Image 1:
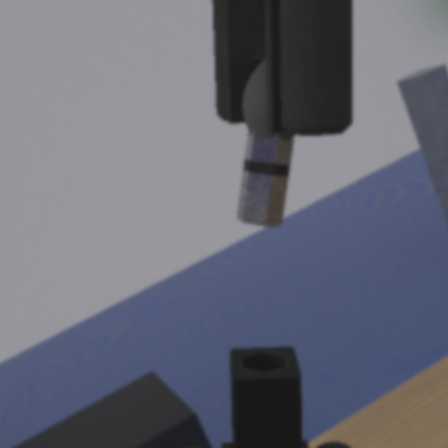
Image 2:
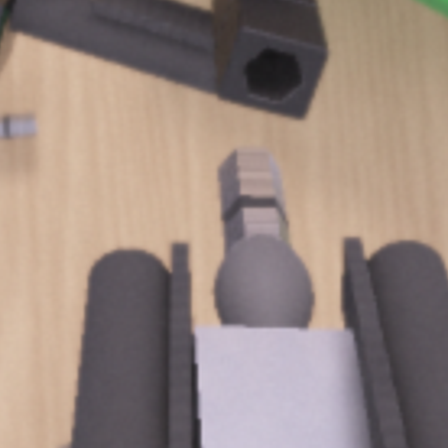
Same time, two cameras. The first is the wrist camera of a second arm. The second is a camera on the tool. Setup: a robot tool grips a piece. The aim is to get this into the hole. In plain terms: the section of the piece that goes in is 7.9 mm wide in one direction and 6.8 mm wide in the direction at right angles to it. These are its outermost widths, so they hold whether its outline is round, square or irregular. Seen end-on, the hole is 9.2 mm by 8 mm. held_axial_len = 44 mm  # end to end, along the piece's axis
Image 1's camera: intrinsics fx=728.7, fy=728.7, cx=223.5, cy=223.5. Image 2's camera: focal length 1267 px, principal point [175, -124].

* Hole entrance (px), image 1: [263, 360]
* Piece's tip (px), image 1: [258, 223]
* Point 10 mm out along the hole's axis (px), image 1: [262, 308]
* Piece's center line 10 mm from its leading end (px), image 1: [267, 163]
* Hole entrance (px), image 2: [273, 75]
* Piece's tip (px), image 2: [248, 167]
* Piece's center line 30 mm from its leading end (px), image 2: [272, 371]
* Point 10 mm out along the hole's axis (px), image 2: [278, 111]
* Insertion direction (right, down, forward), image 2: [0.00, -0.34, 0.94]
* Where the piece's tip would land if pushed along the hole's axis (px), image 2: [239, 63]
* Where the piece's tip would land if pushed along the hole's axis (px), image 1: [262, 373]
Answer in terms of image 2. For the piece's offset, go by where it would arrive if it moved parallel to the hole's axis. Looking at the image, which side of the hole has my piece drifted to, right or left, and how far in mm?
Left, 5 mm
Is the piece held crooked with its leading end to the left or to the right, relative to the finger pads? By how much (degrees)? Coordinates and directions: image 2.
Left, 1.8°
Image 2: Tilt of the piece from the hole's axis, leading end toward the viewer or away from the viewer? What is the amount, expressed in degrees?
Toward, 10.6°
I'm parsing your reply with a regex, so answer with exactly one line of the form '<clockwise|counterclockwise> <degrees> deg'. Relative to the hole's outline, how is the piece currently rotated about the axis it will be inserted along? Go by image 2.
counterclockwise 11.4 deg
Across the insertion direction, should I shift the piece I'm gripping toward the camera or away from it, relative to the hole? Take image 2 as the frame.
I should shift it away from the camera.
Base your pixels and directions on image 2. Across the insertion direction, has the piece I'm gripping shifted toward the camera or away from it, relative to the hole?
It has shifted toward the camera.
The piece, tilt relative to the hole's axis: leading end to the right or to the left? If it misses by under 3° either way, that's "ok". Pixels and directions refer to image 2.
ok
